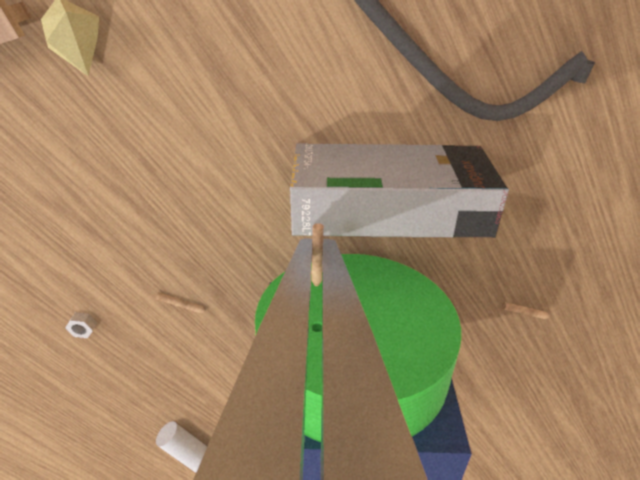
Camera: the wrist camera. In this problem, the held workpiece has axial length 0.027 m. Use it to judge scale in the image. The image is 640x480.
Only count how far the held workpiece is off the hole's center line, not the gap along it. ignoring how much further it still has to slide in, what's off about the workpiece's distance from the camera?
it's too far
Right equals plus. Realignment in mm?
1 mm
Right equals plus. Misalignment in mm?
-1 mm
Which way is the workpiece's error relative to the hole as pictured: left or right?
Left
